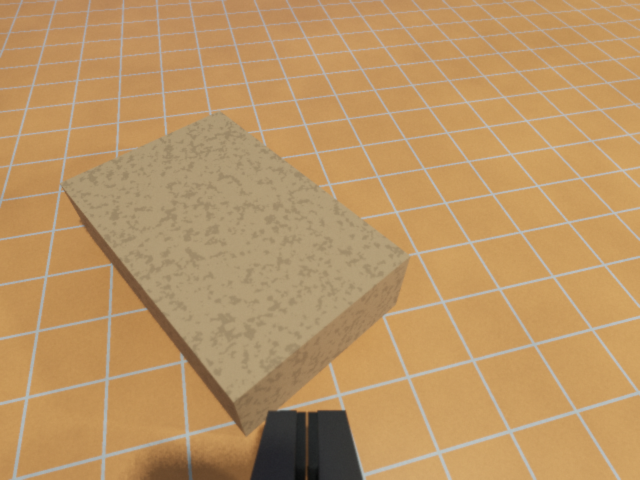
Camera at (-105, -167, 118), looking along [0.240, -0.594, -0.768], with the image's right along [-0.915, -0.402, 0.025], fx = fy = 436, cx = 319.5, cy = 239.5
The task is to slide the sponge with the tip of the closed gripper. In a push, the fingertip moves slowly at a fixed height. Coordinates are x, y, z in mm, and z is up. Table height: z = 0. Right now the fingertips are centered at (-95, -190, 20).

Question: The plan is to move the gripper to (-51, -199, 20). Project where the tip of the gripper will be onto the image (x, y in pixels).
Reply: (159, 332)

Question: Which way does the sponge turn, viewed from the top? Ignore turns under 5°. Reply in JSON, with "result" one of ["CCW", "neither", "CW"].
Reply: {"result": "CW"}
